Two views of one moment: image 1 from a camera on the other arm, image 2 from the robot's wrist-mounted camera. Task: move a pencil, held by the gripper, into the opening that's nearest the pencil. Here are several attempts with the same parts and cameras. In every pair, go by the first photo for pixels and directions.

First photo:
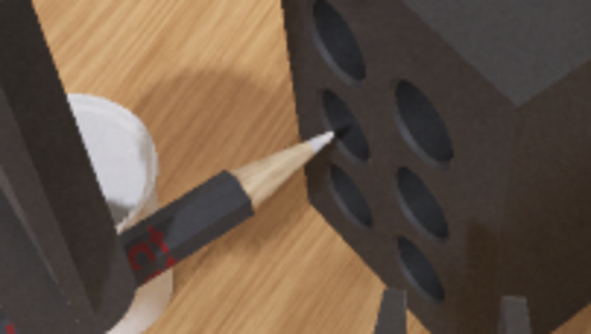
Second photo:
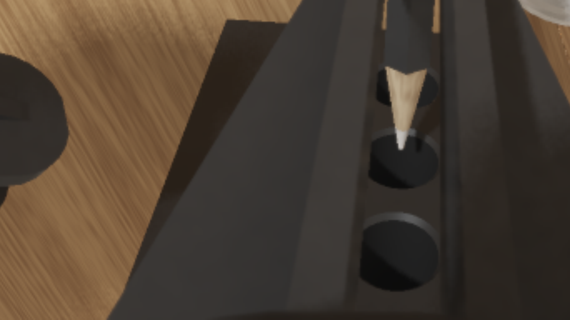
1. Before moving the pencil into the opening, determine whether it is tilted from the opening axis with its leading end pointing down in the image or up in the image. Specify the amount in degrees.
0 degrees
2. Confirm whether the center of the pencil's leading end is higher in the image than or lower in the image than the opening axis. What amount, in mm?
0 mm
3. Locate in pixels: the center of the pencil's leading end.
[332, 134]
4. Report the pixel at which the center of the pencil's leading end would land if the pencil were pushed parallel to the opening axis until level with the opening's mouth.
[342, 127]
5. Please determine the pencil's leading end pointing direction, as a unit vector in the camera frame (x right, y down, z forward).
[0.77, -0.55, 0.32]

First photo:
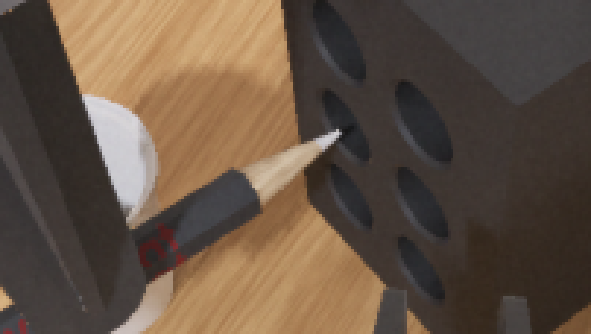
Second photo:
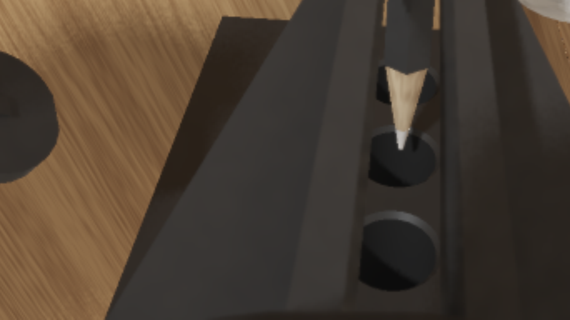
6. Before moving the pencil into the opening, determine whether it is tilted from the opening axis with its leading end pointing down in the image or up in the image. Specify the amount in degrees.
0 degrees
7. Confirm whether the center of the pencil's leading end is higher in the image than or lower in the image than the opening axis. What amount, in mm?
0 mm
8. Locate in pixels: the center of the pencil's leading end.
[339, 132]
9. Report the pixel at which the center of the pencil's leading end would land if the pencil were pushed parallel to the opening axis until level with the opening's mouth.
[341, 131]
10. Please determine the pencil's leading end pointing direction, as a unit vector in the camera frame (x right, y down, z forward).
[0.77, -0.56, 0.32]

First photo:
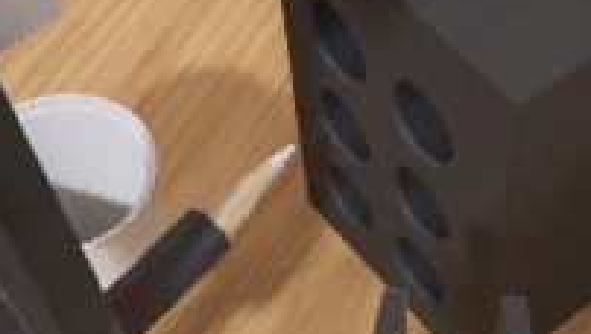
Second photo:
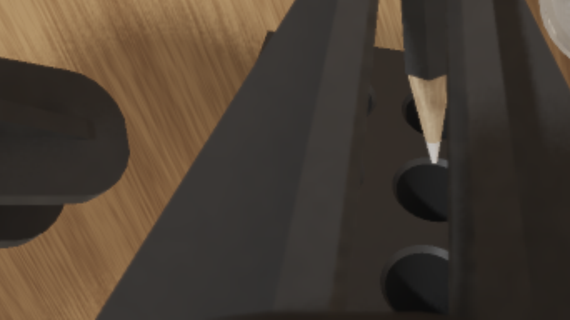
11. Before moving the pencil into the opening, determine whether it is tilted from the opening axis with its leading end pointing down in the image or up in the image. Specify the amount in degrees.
12 degrees up
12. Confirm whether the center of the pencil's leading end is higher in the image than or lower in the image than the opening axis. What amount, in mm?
2 mm higher
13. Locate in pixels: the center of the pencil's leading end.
[292, 146]
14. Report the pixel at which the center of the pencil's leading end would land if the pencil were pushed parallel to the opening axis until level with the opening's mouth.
[345, 114]
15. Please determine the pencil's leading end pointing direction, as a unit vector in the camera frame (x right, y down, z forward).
[0.63, -0.71, 0.30]
